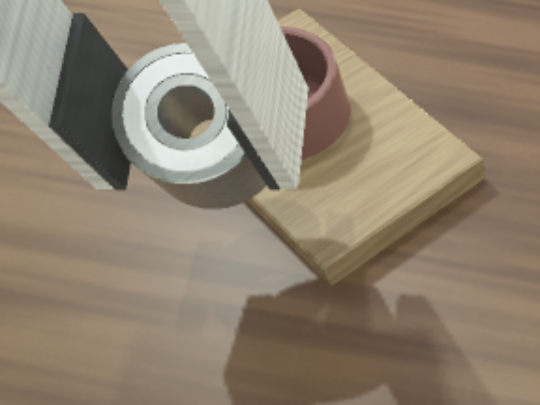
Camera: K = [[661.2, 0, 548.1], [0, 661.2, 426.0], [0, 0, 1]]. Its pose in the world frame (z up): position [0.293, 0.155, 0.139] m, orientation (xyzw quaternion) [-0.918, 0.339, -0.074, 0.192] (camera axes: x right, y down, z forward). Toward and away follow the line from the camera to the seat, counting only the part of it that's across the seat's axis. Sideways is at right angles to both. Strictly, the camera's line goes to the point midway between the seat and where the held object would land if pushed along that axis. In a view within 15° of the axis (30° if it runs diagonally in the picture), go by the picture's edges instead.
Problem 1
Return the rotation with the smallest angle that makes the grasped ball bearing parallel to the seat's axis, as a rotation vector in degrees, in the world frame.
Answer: [-15, 11, 0]
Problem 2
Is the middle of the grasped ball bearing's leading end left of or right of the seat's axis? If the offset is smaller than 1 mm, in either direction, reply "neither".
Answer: Left
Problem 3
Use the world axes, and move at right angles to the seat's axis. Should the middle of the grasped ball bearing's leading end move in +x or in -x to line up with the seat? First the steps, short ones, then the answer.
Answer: Move right ≈ 16.5 mm, along [0.98, -0.21, 0.00]
Move away from the camera ≈ 28.0 mm, along [0.21, 0.98, 0.00]
x: 16.5 × 0.98 + 28.0 × 0.21 = 22.0 mm
Final answer: +x
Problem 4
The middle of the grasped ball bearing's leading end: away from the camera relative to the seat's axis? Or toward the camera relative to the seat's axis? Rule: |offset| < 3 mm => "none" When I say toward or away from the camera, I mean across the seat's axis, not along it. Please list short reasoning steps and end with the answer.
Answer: Lower end at (214, 143), seat at (266, 70)
Gap along the axis ≈ 9.2 mm
Pushed straight in, it lands at (234, 178)
Its miss has a component of 90.8 px toward the camera
Scale that way ≈ 3.24 px/mm
Offset = 90.8 / 3.24 = 28.0 mm
Final answer: Toward
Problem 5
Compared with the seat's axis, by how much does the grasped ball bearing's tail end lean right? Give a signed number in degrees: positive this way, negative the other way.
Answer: -7
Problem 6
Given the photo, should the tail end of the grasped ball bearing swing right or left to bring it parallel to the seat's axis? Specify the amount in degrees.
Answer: Right, 7 deg
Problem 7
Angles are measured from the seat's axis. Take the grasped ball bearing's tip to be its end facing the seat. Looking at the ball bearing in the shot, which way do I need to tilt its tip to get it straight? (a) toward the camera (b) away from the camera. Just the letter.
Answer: a
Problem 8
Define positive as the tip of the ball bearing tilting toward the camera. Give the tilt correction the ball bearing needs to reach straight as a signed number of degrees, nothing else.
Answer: 17
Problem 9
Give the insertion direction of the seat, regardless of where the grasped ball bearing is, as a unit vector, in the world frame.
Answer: [0.00, 0.00, -1.00]
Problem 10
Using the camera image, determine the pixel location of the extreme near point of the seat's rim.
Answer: (286, 108)
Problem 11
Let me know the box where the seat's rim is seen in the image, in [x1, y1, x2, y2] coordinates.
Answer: [206, 31, 326, 113]
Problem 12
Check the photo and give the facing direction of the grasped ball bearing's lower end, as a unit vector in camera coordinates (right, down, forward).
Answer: [-0.04, 0.09, 1.00]
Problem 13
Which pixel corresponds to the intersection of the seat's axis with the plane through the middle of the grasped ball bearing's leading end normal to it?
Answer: (250, 33)
